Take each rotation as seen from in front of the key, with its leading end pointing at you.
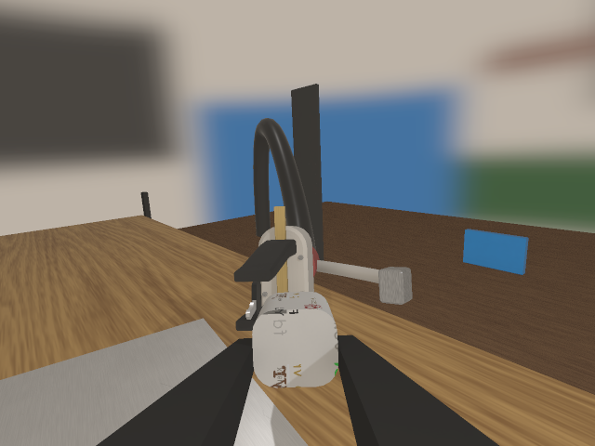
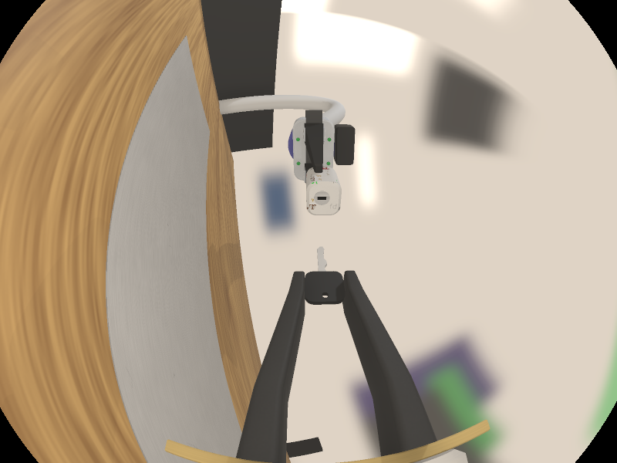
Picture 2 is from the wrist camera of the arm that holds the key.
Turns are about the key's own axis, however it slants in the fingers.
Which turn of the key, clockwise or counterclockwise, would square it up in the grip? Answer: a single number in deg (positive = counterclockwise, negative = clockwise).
0

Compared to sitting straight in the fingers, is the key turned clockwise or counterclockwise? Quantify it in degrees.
0°
